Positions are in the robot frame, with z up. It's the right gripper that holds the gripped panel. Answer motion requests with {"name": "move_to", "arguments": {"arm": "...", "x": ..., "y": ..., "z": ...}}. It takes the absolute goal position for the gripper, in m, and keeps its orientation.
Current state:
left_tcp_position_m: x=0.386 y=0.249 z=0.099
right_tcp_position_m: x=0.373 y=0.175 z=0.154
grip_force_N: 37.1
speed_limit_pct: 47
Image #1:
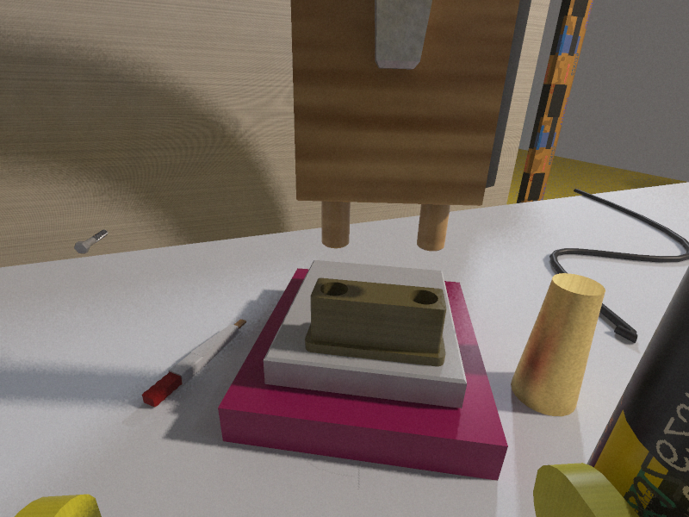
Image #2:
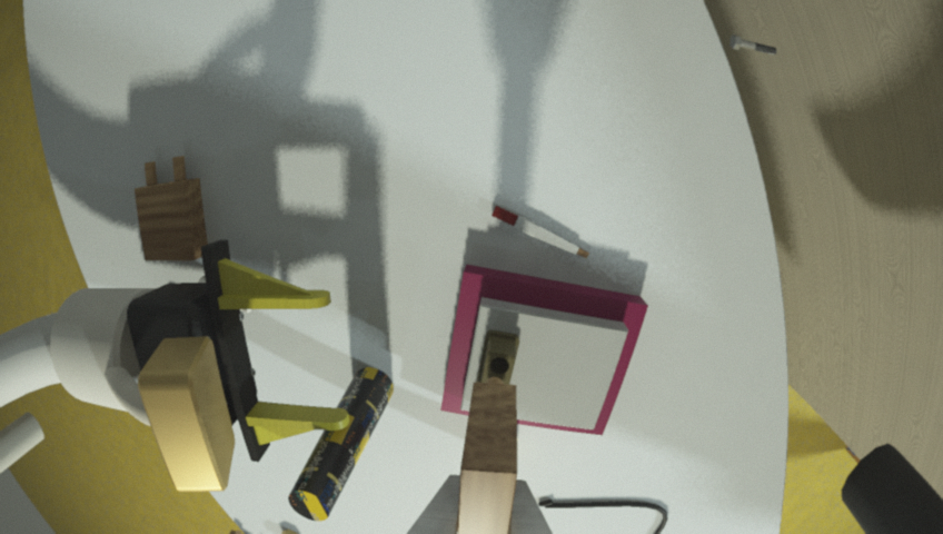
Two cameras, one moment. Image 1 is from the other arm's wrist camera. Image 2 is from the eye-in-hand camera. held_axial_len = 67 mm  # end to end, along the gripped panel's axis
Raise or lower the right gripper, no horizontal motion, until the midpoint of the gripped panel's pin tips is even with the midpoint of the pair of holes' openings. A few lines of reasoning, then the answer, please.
Now at x=0.373 y=0.175 z=0.154
Move by x=0.000 y=0.000 z=-0.017
x: 0.373 + 0.000 = 0.373
y: 0.175 + 0.000 = 0.175
z: 0.154 - 0.017 = 0.137
So: {"name": "move_to", "arguments": {"arm": "right", "x": 0.373, "y": 0.175, "z": 0.137}}
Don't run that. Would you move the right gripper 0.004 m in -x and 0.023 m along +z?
{"name": "move_to", "arguments": {"arm": "right", "x": 0.369, "y": 0.175, "z": 0.177}}
